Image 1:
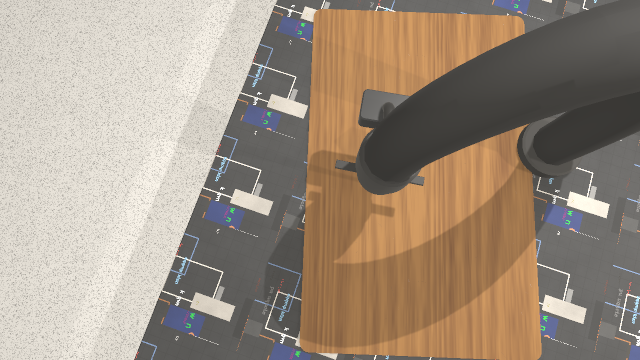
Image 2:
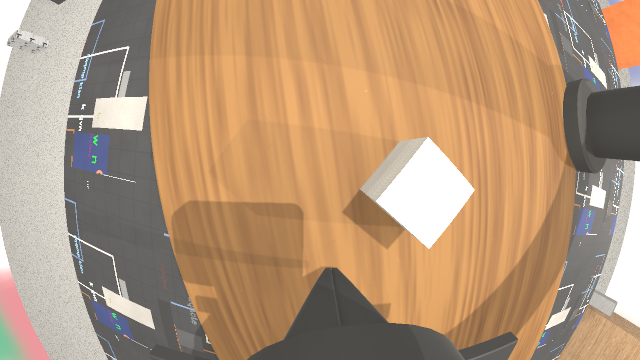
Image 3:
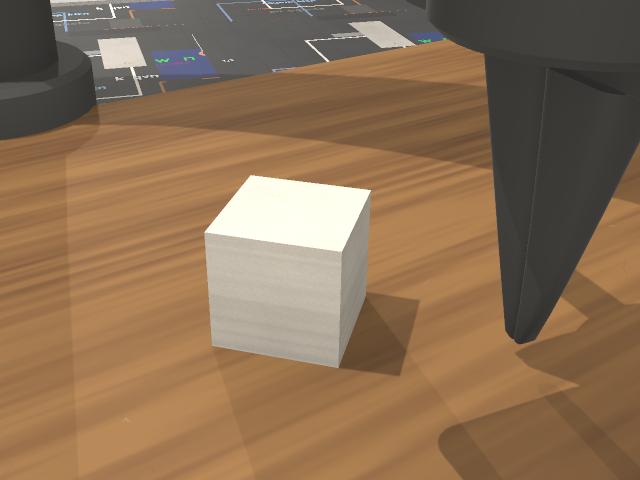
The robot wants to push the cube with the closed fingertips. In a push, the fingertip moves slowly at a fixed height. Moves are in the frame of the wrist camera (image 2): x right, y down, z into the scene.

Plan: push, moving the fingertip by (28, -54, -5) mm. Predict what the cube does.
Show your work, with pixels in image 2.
The push goes from (331, 270) to (387, 170).
In image 2, it goes mostly up.
The center of mass is at (414, 189). Projected to the push's height, it's at (406, 186).
The push's line passes left of the center of mass.
Pushing up, left of the center of mass, turns it clockwise.
Answer: It slides, and turns clockwise by about 30° (seen from above).
